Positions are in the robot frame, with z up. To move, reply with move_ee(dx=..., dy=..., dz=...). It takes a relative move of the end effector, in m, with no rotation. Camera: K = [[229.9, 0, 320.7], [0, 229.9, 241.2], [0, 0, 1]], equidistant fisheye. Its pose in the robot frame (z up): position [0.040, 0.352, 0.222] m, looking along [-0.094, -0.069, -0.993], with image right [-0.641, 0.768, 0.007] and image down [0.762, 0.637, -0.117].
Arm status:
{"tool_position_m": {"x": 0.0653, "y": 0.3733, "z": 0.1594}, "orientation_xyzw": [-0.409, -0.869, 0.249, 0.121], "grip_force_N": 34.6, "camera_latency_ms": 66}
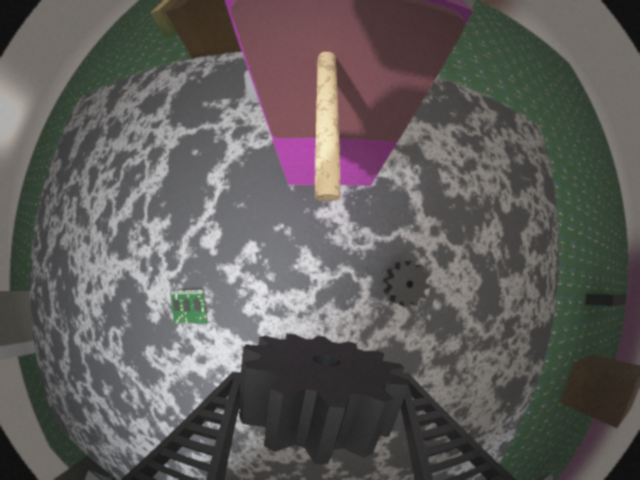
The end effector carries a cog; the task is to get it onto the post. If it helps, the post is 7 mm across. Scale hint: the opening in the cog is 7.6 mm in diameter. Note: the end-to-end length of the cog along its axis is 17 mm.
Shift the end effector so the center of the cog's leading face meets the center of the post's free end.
move_ee(dx=-0.0342, dy=-0.0281, dz=-0.0018)

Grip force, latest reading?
34.6 N
